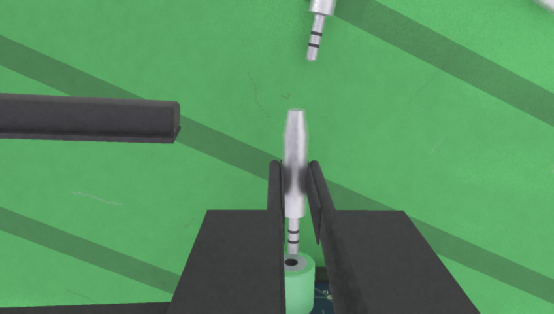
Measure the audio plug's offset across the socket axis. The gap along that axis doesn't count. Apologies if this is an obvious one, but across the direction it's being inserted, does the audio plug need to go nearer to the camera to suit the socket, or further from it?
nearer

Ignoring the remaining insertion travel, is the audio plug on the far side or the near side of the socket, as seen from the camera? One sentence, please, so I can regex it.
It is on the far side.

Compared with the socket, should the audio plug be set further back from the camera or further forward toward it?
Further forward
